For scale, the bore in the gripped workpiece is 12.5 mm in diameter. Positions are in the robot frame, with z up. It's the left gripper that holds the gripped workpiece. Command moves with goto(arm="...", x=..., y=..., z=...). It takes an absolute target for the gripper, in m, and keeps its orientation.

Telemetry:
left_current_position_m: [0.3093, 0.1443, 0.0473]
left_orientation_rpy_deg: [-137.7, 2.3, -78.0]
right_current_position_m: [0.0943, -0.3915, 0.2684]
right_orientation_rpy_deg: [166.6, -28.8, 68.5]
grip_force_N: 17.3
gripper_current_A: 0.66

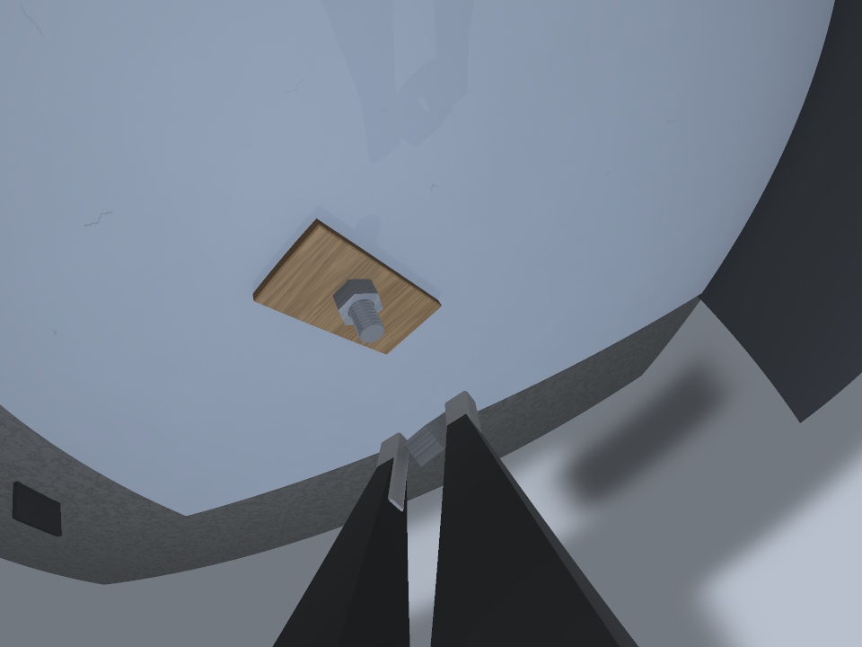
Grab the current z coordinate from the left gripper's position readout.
0.0473 m
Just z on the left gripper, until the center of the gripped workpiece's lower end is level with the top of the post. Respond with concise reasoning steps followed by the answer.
Now at [0.3093, 0.1443, 0.0473]
Move by [0.0000, 0.0000, -0.0472]
x: 0.3093 + 0.0000 = 0.3093
y: 0.1443 + 0.0000 = 0.1443
z: 0.0473 - 0.0472 = 0.0001
Answer: goto(arm="left", x=0.3093, y=0.1443, z=0.0001)
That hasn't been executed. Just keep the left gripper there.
goto(arm="left", x=0.3093, y=0.1443, z=0.0473)
